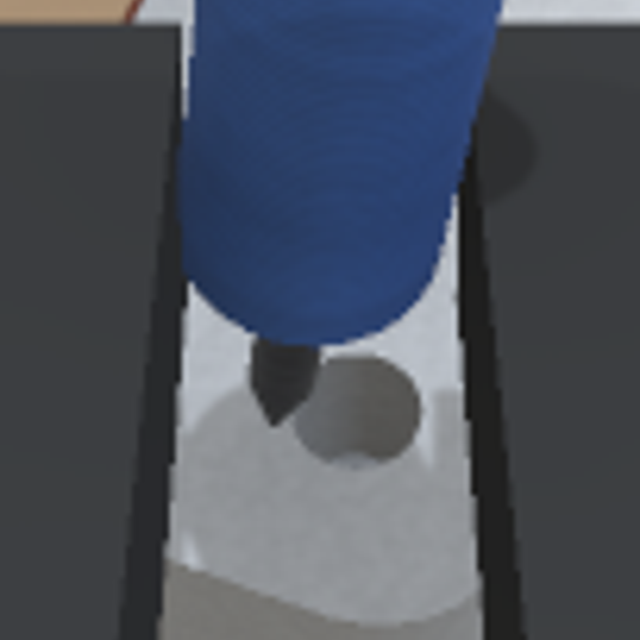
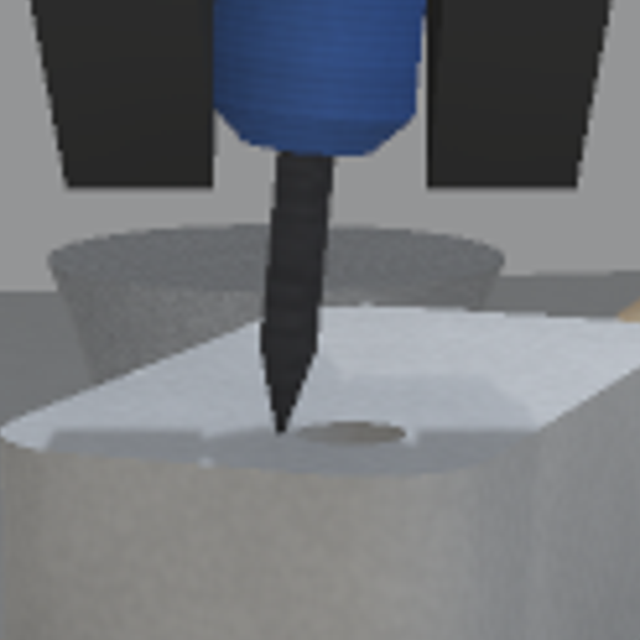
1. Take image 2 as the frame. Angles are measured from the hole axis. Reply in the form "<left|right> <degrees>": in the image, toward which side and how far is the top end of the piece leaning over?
right 5
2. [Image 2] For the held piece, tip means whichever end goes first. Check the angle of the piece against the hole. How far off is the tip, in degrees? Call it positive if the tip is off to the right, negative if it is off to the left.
-5°
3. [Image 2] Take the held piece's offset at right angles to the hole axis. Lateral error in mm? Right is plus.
-3.7 mm
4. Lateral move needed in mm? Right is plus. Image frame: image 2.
3.7 mm
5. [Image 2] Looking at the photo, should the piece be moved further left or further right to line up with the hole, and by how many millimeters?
Further right, 3.7 mm
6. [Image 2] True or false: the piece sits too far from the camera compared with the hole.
False
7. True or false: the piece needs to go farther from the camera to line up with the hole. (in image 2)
True
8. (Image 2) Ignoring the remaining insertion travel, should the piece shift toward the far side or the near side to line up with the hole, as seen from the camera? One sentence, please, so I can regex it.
It should shift toward the far side.
